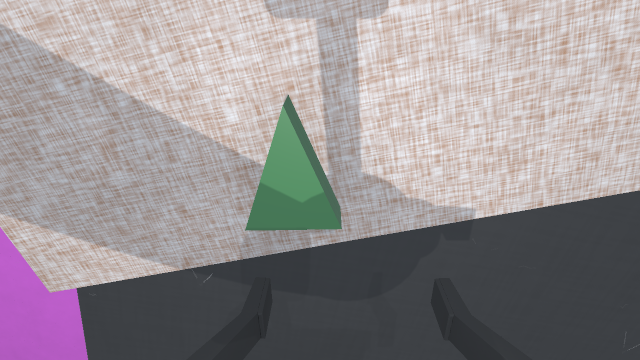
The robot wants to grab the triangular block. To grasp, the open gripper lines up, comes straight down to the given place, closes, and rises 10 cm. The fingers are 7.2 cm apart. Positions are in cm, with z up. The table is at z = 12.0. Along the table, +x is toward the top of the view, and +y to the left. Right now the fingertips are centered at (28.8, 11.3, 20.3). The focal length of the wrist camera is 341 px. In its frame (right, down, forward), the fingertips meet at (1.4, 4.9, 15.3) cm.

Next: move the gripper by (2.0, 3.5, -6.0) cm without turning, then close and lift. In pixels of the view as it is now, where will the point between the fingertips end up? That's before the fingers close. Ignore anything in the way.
(286, 188)

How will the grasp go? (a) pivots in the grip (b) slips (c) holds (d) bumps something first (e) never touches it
c
